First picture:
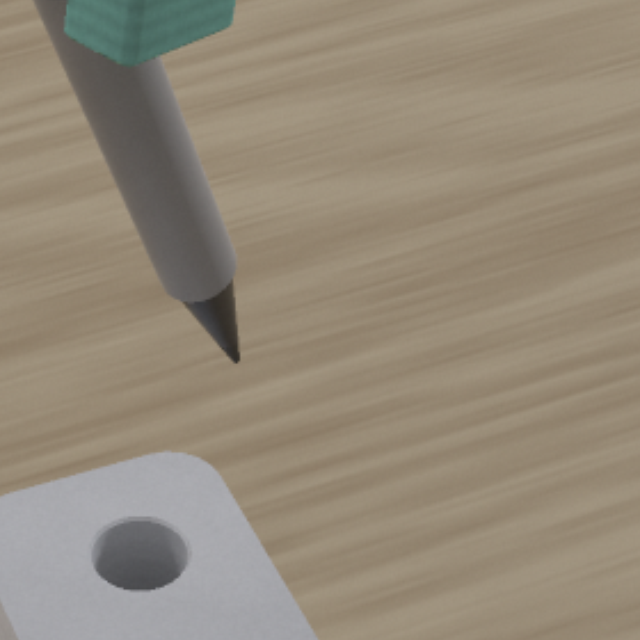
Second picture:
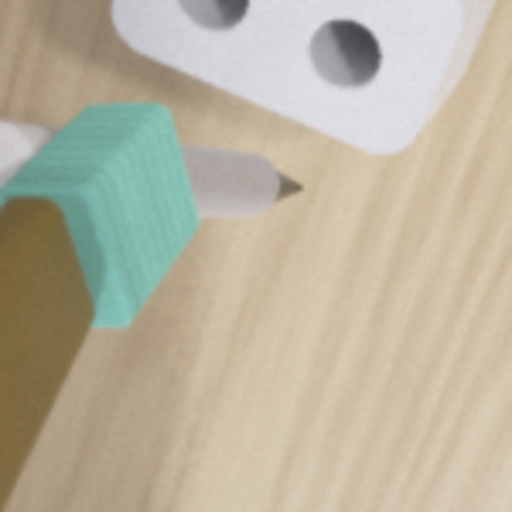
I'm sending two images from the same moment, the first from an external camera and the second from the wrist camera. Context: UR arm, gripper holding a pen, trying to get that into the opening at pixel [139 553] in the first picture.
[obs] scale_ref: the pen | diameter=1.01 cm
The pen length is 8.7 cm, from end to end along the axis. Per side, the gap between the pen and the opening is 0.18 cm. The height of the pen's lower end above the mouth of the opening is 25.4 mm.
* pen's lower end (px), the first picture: (236,359)
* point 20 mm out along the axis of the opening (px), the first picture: (140,449)
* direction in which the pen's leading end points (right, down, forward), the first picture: [0.29, 0.34, 0.89]
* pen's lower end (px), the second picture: (300,188)
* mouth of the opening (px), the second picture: (344,53)
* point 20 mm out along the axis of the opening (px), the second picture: (308,83)
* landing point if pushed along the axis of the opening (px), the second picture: (345,140)
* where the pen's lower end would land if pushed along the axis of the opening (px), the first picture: (229,494)
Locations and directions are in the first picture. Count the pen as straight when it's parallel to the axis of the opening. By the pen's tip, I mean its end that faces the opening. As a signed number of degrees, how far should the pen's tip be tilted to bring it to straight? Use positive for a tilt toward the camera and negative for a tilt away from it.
+17.7°
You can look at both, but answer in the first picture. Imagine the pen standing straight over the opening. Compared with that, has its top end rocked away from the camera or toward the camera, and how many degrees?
Toward the camera, 17.7 degrees.
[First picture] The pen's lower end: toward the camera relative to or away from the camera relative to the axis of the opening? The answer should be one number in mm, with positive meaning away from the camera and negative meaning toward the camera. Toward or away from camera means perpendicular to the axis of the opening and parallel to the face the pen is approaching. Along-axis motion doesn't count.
12.2
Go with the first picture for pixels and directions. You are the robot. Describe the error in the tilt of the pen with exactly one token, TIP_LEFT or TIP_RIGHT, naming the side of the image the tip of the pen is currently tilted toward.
TIP_RIGHT
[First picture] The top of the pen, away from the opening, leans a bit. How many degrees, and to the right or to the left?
14.6° to the left
